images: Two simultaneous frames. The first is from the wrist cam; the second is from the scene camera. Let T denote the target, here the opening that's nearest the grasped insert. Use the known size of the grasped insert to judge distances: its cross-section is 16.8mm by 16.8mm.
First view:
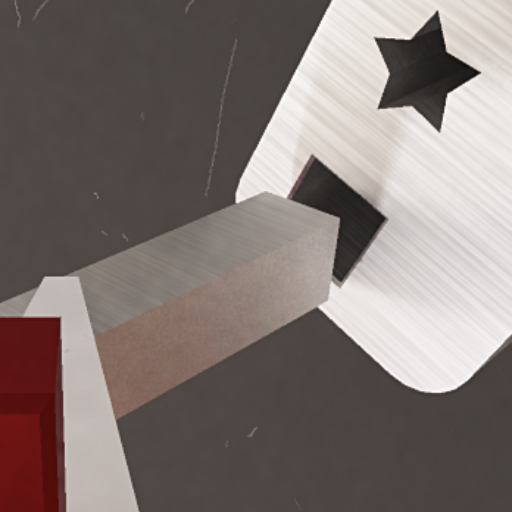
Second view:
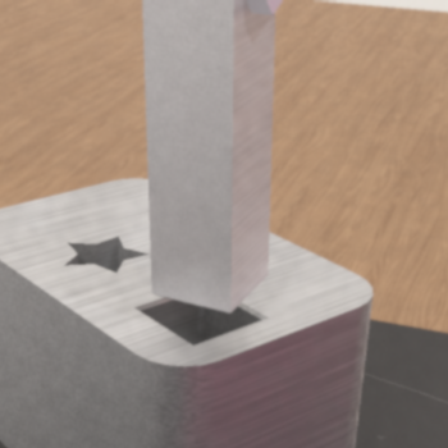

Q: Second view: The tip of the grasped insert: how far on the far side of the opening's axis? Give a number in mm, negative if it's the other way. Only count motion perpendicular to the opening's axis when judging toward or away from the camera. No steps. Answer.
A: -2.2

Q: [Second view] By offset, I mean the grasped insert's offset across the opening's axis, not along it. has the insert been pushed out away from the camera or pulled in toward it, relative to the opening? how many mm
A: pulled in toward the camera, 2.2 mm

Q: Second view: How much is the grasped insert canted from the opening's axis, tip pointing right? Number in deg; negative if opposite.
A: 2

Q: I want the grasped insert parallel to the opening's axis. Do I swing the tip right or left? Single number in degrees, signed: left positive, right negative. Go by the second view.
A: 2

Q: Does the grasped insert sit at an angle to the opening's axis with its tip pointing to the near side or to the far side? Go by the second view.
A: far side

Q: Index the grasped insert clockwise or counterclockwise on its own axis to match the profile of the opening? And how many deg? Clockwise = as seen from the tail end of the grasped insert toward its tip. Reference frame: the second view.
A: clockwise, 24°

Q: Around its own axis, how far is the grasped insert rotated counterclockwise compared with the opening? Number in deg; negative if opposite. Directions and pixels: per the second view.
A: 24
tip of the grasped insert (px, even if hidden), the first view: [298, 244]
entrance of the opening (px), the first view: [326, 222]
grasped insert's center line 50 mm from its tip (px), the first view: [103, 340]
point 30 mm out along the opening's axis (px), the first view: [227, 278]
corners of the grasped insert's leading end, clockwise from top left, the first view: [270, 193], [338, 219], [327, 295], [262, 267]
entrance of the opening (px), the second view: [200, 312]
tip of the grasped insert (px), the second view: [210, 286]
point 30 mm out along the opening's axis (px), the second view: [205, 169]
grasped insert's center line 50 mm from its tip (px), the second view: [210, 28]
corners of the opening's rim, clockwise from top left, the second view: [138, 307], [207, 285], [263, 317], [194, 343]
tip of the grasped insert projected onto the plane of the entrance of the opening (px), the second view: [209, 318]
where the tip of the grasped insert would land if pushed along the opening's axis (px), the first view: [319, 232]

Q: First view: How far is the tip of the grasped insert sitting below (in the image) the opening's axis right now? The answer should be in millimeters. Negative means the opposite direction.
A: 1.0

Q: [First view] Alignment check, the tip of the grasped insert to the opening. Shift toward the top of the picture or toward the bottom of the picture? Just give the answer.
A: up
